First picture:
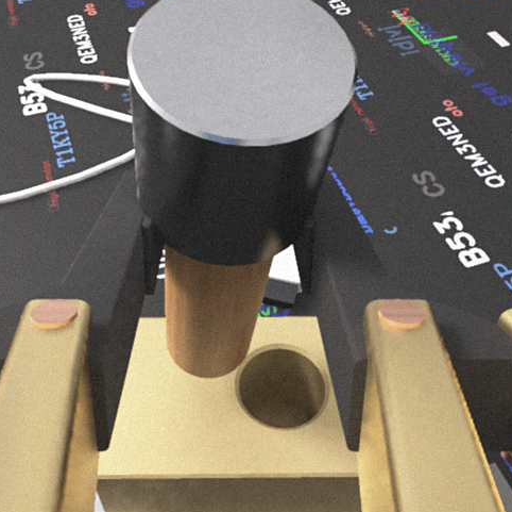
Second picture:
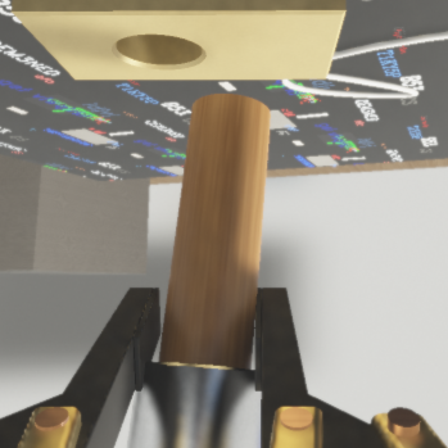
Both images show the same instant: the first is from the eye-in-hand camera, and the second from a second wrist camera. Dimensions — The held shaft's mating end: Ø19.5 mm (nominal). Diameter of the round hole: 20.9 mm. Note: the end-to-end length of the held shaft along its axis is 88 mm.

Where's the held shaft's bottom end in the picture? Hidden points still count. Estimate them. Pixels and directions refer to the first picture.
(208, 336)

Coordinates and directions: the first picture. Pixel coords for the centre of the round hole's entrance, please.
(282, 384)

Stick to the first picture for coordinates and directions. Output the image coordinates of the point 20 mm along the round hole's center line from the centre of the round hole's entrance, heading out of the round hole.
(287, 339)

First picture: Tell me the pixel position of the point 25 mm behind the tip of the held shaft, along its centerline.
(214, 288)

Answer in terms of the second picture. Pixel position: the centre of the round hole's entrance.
(159, 53)

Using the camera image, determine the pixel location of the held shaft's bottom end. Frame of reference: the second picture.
(231, 112)

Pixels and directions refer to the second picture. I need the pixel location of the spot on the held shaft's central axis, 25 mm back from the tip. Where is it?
(221, 208)

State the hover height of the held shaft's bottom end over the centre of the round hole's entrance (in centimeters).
1.4 cm

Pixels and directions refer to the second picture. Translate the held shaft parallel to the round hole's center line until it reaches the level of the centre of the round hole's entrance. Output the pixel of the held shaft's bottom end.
(232, 60)

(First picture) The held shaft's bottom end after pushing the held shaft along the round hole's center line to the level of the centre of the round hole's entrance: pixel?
(209, 366)

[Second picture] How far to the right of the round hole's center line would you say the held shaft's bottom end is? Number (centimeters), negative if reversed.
+1.8

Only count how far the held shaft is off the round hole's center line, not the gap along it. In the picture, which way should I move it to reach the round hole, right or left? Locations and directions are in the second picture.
left

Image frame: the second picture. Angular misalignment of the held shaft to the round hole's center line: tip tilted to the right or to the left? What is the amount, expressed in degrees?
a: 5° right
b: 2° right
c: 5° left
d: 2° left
a

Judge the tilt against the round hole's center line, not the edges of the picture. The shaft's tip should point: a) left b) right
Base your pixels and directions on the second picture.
a

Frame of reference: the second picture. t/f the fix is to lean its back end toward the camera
false

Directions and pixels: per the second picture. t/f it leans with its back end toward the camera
true
